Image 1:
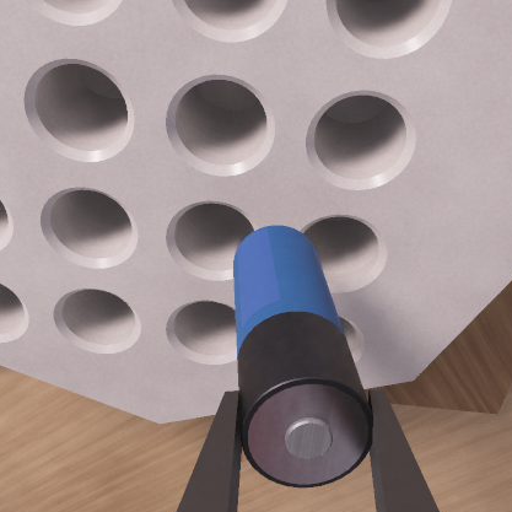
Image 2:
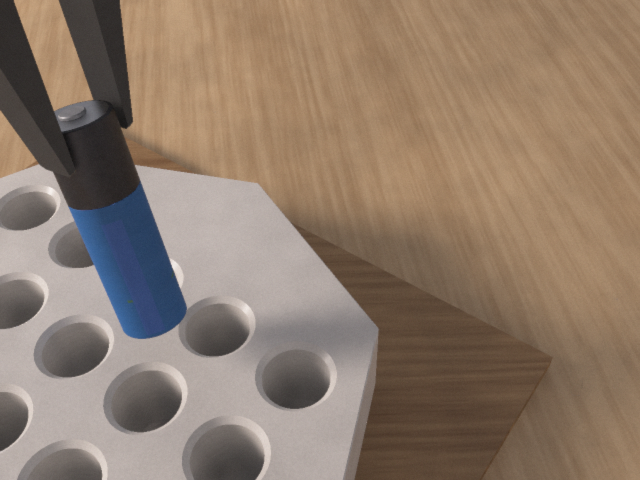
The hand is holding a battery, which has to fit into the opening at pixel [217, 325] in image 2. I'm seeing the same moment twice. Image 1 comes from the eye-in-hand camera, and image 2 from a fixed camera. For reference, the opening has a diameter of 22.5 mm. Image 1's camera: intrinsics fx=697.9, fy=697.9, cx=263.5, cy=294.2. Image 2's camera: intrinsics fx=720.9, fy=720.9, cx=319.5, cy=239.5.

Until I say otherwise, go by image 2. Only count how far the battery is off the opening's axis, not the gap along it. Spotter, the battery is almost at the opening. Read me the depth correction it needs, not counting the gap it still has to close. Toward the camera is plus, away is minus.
-4 mm

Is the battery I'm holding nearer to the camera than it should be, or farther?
It's nearer than it should be.

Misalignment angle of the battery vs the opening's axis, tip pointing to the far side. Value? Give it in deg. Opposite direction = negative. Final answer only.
-15

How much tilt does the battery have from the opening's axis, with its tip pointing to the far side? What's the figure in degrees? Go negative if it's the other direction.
-15

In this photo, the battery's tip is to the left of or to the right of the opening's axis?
left

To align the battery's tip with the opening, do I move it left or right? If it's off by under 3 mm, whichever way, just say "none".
right

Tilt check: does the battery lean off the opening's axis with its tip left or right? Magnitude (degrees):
right, 5 deg

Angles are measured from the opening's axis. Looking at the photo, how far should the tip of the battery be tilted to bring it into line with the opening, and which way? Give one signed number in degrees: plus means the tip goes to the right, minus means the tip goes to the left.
-5°
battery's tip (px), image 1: (275, 264)
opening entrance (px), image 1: (338, 255)
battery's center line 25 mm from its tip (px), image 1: (284, 309)
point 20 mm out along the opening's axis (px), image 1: (340, 302)
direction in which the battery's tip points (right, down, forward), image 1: [-0.06, -0.42, 0.91]
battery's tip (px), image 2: (154, 317)
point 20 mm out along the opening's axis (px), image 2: (209, 288)
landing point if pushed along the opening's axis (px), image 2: (164, 349)
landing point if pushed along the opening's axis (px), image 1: (278, 224)
